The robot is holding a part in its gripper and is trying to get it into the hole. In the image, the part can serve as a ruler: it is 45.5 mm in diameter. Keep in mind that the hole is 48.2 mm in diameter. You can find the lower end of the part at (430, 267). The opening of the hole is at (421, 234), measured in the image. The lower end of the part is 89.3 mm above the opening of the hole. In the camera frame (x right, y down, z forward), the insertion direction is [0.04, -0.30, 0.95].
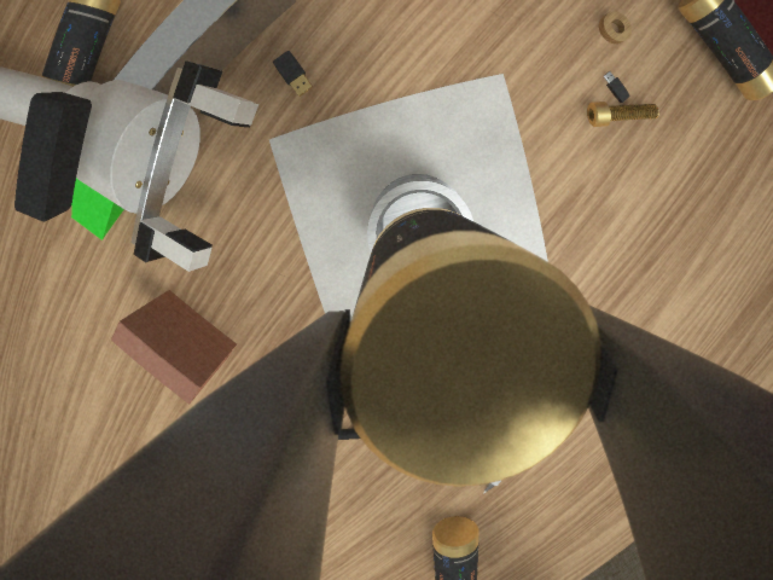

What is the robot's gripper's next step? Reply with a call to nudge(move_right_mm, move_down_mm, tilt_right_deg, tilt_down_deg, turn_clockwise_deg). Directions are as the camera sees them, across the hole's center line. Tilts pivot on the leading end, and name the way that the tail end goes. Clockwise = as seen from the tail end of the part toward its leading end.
nudge(-0.1, 2.6, -2, 3, 0)
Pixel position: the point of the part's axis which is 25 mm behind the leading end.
(436, 283)
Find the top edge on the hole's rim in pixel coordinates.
(422, 193)
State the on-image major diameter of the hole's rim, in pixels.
84
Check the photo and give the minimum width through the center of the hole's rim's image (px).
82
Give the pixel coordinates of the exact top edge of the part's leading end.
(431, 212)
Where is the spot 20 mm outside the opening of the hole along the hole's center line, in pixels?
(422, 241)
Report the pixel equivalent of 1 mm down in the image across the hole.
1.7
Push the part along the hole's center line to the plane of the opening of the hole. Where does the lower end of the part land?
(421, 230)
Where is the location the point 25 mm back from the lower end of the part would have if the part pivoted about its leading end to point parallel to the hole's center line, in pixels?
(434, 286)
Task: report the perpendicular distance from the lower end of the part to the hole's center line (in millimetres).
2.6
